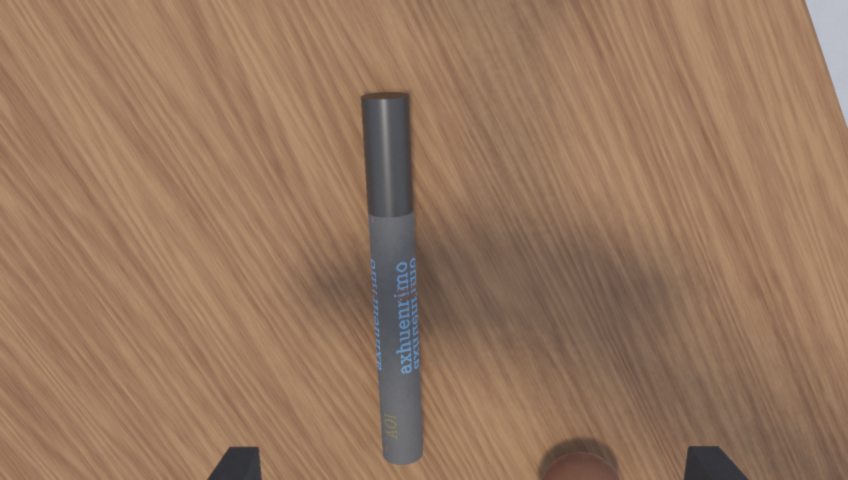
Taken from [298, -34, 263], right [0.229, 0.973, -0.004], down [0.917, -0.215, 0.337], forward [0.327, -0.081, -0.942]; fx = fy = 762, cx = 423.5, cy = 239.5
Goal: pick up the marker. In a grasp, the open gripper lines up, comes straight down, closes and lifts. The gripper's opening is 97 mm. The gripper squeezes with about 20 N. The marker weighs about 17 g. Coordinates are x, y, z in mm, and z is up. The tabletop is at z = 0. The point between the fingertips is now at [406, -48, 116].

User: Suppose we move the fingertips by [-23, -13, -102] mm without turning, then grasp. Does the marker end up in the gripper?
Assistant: No.
